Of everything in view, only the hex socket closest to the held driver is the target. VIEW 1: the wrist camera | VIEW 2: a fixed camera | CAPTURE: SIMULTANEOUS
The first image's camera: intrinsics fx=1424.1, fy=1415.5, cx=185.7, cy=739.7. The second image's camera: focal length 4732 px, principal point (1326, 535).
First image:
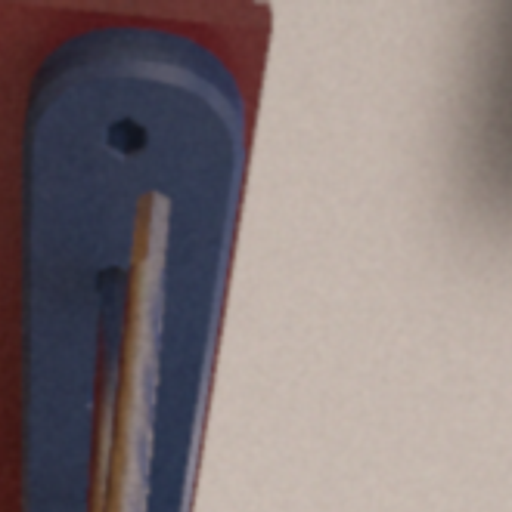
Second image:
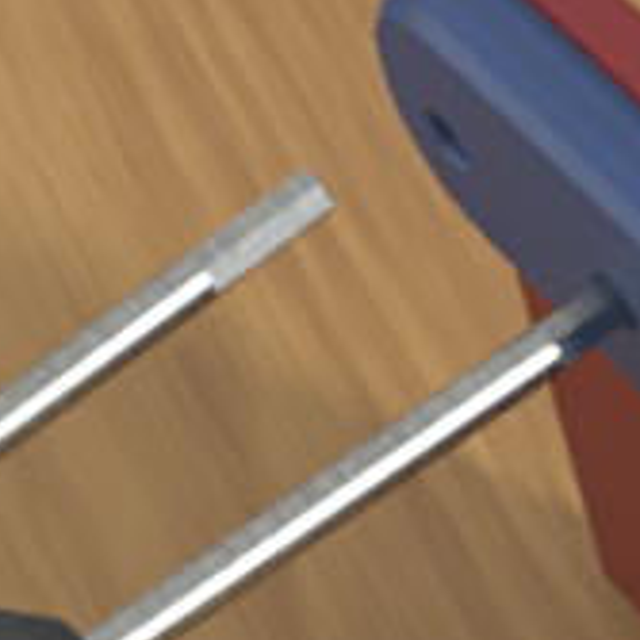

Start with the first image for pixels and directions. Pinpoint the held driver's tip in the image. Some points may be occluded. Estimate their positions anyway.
(153, 204)
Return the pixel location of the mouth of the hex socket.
(125, 139)
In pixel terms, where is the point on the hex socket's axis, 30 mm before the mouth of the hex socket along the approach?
(116, 347)
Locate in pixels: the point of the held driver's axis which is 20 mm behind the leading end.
(139, 351)
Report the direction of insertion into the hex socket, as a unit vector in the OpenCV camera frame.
[0.01, -0.86, 0.51]
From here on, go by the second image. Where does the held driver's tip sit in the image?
(320, 187)
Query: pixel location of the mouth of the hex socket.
(446, 138)
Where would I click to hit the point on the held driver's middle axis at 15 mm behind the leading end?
(139, 321)
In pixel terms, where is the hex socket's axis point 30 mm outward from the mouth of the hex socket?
(75, 384)
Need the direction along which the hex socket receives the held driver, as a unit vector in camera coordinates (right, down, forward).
[0.74, -0.57, 0.35]
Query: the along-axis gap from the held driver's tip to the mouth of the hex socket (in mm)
9.6
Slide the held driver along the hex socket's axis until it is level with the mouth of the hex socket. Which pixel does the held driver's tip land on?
(437, 110)
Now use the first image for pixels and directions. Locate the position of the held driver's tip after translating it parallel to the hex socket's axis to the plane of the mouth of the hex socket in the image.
(155, 142)
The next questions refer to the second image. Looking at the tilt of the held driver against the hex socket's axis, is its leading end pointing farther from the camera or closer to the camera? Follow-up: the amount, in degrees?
1° closer
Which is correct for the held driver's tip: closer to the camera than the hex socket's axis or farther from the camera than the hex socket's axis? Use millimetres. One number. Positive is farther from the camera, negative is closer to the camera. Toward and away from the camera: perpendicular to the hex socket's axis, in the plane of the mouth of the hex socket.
-2.4
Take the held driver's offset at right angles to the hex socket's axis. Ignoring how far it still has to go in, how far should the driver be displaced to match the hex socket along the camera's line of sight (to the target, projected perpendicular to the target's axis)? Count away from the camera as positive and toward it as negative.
+2.4 mm
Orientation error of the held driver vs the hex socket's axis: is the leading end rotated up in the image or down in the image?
Up
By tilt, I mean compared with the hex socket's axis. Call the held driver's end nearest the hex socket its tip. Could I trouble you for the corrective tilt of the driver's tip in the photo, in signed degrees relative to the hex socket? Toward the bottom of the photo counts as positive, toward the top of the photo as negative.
+3°
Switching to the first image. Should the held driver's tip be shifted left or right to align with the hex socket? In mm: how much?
3.0 mm left
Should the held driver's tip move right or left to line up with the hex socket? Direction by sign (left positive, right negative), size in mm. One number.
+3.0
